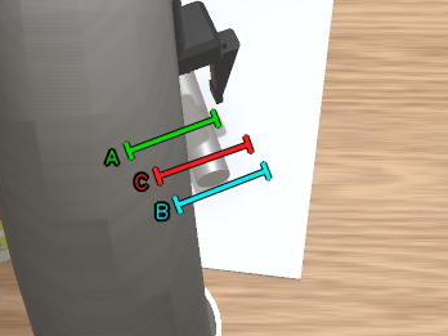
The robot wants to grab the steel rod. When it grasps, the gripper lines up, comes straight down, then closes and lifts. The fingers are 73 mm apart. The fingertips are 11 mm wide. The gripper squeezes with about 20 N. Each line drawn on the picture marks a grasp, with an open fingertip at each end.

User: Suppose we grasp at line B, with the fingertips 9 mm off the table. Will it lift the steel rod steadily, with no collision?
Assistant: No
